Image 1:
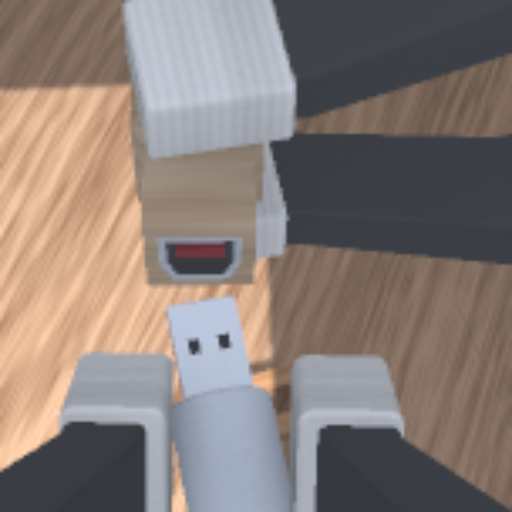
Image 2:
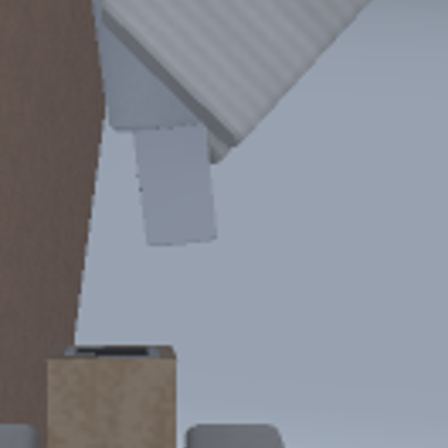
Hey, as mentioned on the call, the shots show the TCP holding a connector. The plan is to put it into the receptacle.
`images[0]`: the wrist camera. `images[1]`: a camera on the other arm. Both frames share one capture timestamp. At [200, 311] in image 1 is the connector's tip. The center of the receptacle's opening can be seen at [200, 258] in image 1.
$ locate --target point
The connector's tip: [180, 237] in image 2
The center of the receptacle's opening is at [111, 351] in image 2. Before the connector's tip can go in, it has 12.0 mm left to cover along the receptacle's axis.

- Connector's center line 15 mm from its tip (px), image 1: [224, 428]
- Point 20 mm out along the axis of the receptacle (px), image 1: [201, 397]
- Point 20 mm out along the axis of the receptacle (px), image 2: [111, 159]
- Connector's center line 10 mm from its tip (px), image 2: [169, 140]
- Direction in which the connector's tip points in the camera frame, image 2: [0.13, 0.92, 0.38]
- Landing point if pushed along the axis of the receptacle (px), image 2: [179, 351]
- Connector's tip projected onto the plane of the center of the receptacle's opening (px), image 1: [199, 226]
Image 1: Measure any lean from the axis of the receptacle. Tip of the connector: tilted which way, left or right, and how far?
10° to the left
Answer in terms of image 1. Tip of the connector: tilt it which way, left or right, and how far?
10° to the right
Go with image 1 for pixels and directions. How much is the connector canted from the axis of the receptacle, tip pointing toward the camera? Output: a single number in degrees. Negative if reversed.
8
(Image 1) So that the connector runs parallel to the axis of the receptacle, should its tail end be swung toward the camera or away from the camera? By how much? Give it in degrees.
Toward, 8°
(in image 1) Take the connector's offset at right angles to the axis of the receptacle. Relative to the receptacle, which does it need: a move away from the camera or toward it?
away
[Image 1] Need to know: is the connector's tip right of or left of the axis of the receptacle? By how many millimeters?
Left, 0.1 mm
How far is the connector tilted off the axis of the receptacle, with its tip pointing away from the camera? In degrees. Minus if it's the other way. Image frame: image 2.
10
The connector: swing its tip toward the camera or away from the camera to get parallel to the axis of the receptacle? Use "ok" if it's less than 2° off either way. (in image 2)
Toward
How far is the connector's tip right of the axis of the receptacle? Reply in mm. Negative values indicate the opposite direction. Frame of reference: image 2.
7.3
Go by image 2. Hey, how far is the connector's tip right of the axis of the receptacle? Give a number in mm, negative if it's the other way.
7.3
